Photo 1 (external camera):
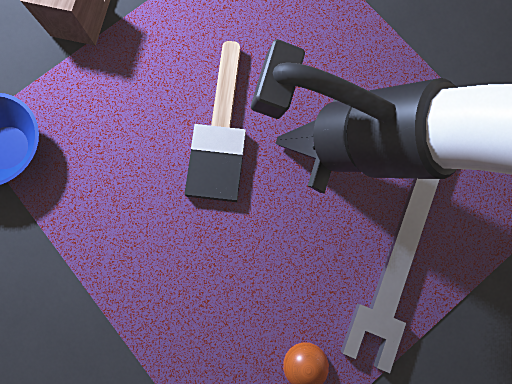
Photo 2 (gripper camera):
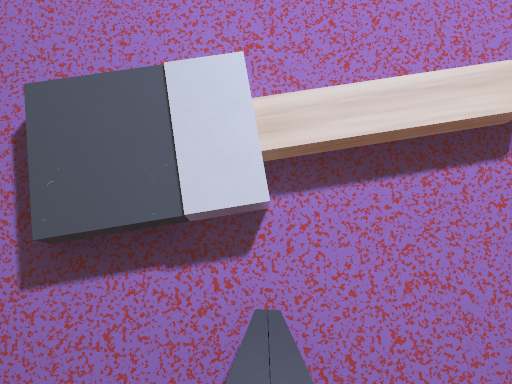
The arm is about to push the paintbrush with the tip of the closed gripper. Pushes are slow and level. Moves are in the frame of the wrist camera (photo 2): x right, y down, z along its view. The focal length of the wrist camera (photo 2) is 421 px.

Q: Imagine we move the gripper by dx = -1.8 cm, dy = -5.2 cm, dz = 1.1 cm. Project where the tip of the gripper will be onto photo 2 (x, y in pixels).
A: (210, 147)

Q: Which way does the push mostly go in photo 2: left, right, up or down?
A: up

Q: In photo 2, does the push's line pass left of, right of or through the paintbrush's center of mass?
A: Left of it

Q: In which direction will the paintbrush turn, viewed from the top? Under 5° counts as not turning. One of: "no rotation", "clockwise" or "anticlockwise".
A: clockwise
